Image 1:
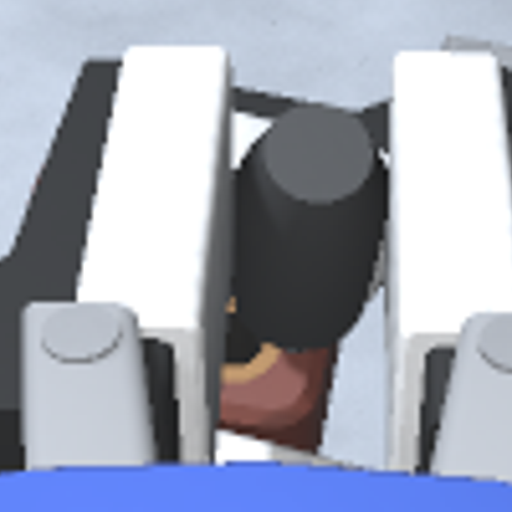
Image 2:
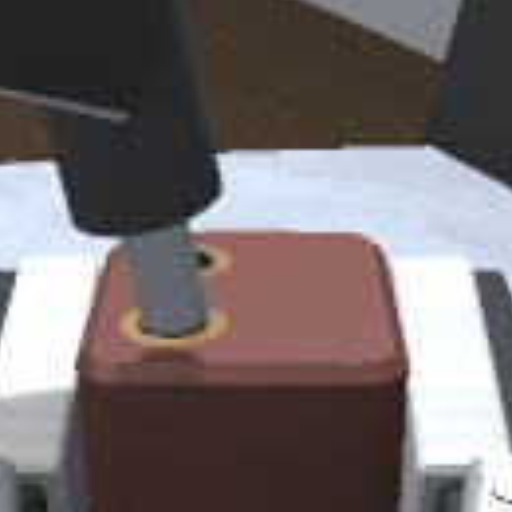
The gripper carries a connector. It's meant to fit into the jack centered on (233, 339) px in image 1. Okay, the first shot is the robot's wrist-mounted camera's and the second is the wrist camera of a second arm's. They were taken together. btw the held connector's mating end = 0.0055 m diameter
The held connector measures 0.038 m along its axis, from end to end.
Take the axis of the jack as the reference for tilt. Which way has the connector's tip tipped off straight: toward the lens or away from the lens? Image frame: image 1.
Away from the lens, by 11°.

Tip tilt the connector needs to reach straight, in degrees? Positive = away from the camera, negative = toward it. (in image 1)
-11°

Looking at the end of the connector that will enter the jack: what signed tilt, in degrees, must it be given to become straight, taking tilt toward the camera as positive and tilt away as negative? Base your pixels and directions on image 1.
11°

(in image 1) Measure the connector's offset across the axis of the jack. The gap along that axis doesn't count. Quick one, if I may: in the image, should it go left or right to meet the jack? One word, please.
left

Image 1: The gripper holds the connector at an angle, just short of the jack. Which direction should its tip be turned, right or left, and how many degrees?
Right, 2 degrees

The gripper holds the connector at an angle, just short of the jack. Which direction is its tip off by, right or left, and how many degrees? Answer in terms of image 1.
Left, 2 degrees

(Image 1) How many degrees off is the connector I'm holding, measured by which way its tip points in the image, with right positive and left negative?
-2°
